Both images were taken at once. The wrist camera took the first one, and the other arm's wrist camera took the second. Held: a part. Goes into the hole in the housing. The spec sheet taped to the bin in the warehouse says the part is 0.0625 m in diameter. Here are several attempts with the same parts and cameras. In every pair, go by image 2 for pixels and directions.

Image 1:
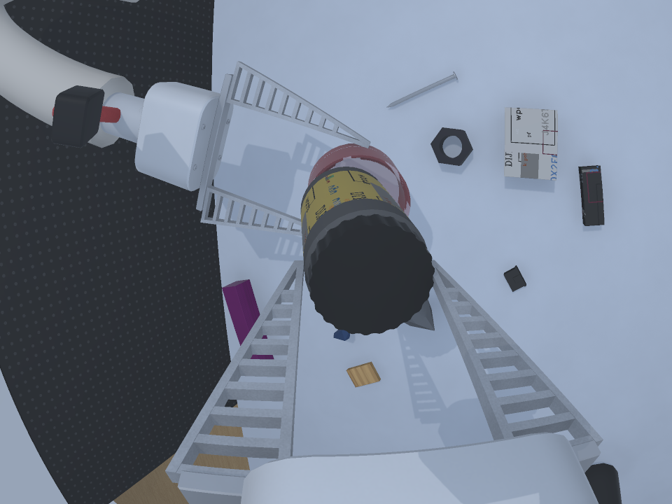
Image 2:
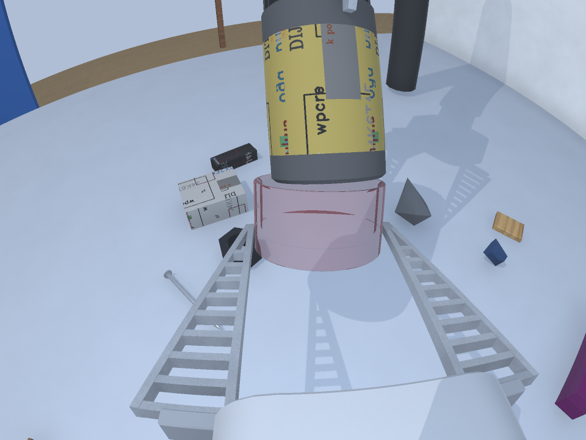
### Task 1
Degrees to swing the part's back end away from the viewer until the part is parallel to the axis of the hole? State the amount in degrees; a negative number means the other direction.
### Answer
-2.5

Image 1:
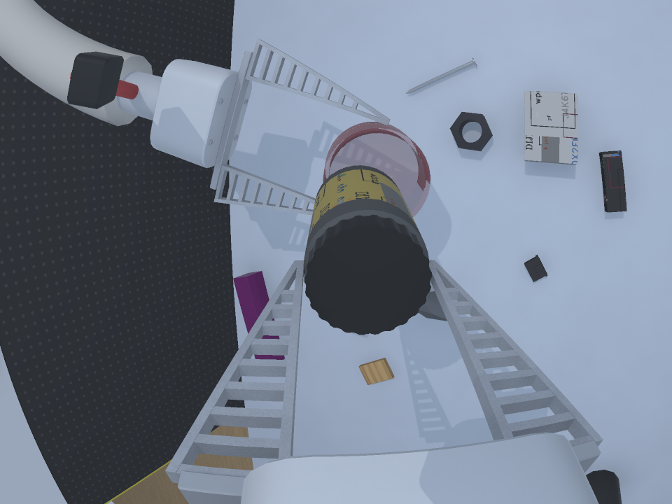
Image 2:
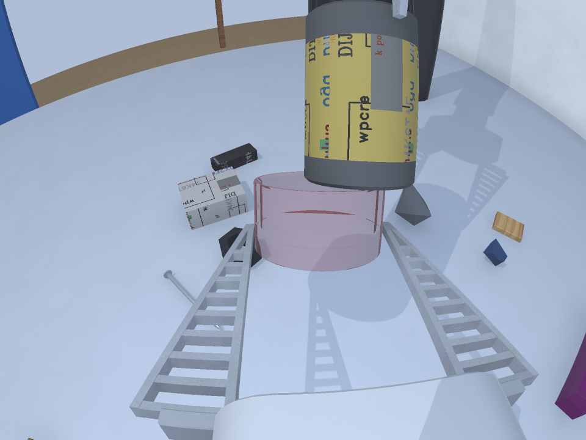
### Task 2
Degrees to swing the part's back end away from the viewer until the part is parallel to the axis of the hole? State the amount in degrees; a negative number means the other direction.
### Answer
0.0

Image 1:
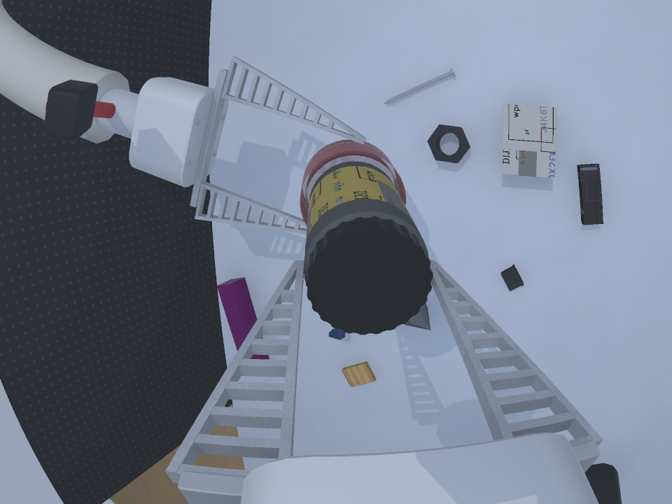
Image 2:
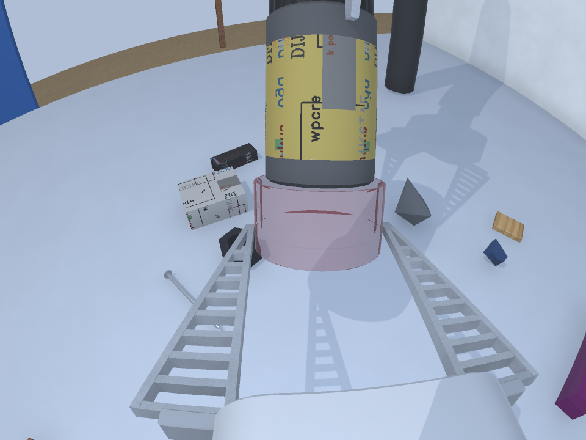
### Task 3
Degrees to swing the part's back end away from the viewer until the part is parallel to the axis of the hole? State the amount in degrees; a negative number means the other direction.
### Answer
0.0

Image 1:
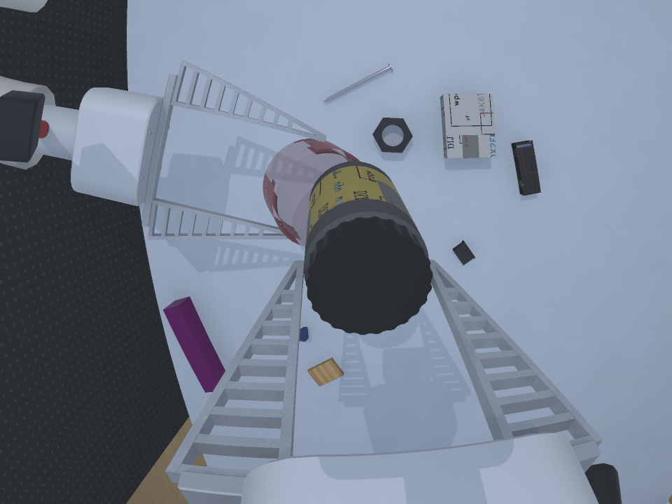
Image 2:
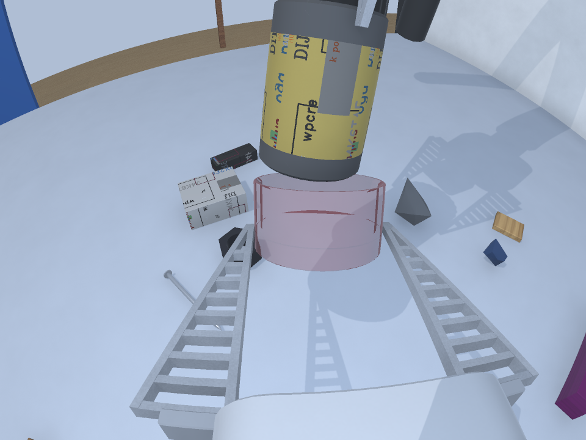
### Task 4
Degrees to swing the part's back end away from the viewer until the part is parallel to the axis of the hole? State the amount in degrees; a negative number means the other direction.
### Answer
+16.5
